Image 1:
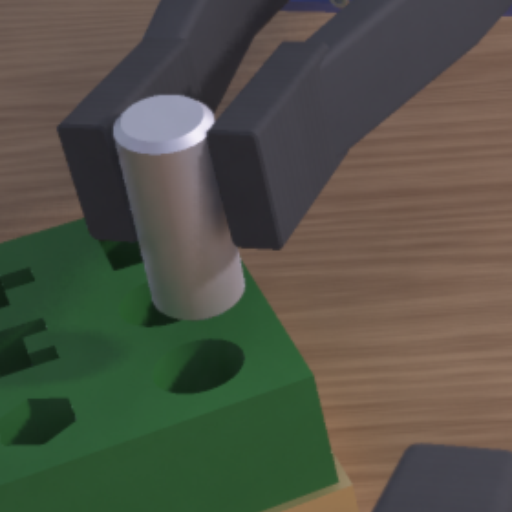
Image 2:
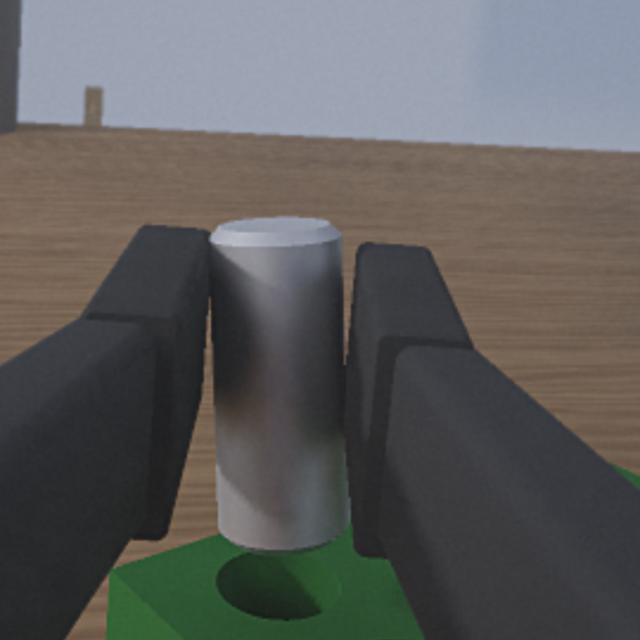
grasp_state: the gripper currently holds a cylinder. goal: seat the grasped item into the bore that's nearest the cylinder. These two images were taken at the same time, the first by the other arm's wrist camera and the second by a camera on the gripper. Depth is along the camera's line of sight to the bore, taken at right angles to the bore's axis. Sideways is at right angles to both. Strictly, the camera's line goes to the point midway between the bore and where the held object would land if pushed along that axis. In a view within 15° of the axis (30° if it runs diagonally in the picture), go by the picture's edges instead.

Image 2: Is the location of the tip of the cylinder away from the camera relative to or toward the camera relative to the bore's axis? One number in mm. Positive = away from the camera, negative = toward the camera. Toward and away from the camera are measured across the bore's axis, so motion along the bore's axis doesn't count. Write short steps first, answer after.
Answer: Image 2: tip at (284, 532), bore at (278, 582)
Image 1: tip at (199, 295), bore at (198, 365)
Let g be the gap along the axis, d the offset away from image 2's camera, and s the offset to the right in image 2
s ≈ 0.2 mm
In image 2 it looks 6.1 mm out along the axis: 0.85 g + 0.52 d = 6.1
In image 1 it looks 12.5 mm out along the axis: 0.83 g - 0.46 d + 0.32 s = 12.5
Solving: g = 11.3 mm, d = -6.7 mm
Answer: -6.7

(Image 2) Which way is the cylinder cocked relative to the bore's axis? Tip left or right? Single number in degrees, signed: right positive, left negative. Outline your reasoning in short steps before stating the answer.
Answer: Tip at (284, 532)
30 mm back along its center line: (277, 301)
If it were straight, that would be at (303, 307)
The difference has a component of 27.2 px left
At about 8.0 px/mm, that's 27.2 / 8.0 = 3.4 mm
Its tail end leans asin(3.4 / 30) = 7° that way, so its tip points right
Answer: +7

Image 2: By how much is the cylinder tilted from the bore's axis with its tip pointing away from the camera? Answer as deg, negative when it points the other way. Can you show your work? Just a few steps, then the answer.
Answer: If it were straight, the cylinder would be seen about 61° from end-on
It's seen about 66° from end-on
Its tail end leans 66 - 61 = 5° away from the camera, so its tip points toward the camera
Answer: -5

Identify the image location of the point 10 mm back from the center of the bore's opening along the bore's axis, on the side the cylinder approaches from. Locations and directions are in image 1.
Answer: (186, 322)

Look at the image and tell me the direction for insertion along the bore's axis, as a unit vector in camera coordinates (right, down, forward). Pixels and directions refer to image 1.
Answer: [0.08, 0.80, 0.59]

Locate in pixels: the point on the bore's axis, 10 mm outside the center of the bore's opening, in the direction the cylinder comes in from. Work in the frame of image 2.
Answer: (284, 515)

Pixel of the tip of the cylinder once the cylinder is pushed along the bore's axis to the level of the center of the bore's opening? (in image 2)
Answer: (277, 611)

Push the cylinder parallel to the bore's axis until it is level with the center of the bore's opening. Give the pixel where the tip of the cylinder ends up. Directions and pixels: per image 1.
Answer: (213, 344)

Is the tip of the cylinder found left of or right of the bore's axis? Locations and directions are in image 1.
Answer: right

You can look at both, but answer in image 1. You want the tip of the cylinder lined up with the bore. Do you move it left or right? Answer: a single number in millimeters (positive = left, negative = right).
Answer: +3.6
